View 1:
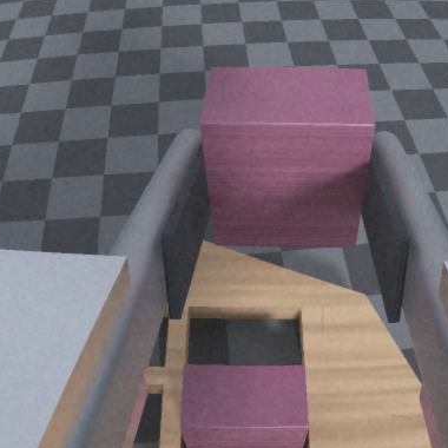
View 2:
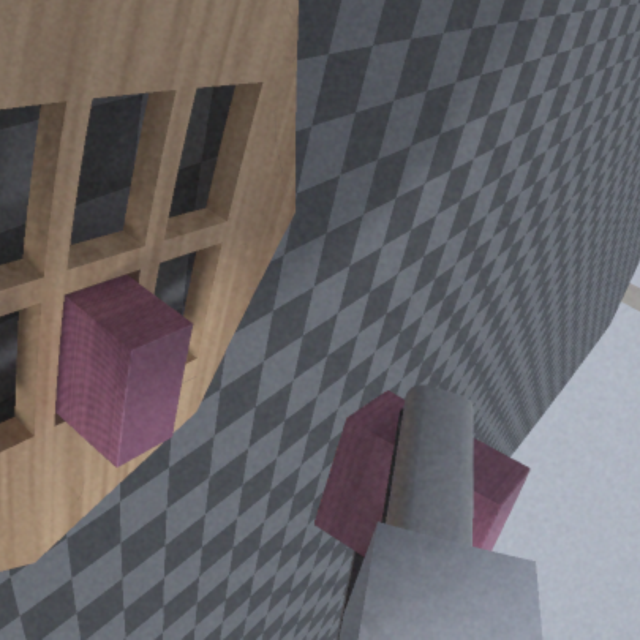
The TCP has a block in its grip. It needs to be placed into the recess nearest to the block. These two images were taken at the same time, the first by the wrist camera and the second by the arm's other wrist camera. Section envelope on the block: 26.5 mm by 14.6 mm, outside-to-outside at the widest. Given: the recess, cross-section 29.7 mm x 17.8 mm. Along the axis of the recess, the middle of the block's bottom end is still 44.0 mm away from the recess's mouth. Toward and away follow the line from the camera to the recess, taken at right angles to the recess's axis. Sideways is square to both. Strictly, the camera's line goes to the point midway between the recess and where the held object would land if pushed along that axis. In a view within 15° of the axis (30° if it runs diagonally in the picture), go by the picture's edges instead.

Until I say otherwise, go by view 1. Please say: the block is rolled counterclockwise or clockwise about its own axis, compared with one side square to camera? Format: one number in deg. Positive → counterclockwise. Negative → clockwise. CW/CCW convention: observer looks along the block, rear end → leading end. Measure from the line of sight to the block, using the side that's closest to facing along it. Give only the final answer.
0
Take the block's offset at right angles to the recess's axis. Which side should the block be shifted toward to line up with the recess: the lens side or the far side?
the lens side
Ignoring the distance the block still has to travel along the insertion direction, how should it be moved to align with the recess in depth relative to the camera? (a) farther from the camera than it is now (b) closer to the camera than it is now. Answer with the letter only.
b
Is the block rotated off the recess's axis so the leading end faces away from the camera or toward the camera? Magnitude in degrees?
0°
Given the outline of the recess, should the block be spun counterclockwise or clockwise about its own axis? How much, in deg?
Counterclockwise, 3°
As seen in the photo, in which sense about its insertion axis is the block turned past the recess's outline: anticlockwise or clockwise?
clockwise
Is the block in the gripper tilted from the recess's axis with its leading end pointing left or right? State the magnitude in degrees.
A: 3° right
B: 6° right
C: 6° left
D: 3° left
A
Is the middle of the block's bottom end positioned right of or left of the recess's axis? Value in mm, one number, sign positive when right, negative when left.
+8.0
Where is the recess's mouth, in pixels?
[244, 337]
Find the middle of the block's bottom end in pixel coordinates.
[286, 217]
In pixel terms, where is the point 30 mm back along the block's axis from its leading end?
[287, 98]
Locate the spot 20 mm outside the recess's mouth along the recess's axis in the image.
[244, 296]
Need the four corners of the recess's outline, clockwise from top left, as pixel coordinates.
[188, 306], [301, 307], [304, 368], [184, 367]
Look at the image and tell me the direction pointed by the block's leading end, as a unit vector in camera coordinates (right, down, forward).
[-0.01, 0.70, 0.71]
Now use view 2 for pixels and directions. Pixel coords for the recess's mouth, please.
[179, 314]
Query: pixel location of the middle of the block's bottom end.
[349, 457]
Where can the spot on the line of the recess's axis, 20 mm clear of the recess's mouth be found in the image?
[251, 366]
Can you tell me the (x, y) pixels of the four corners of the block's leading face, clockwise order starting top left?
[346, 417], [387, 389], [352, 492], [313, 524]
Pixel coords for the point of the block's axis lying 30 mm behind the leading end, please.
[486, 537]
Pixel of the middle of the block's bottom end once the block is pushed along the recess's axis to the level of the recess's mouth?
[184, 342]
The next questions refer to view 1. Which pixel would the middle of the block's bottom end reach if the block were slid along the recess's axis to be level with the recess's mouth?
[276, 325]
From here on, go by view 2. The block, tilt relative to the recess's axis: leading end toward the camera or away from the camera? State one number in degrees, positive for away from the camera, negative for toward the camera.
+2
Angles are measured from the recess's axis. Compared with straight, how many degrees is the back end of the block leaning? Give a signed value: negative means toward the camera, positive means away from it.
-2°
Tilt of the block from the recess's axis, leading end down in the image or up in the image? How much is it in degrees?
Down, 2°
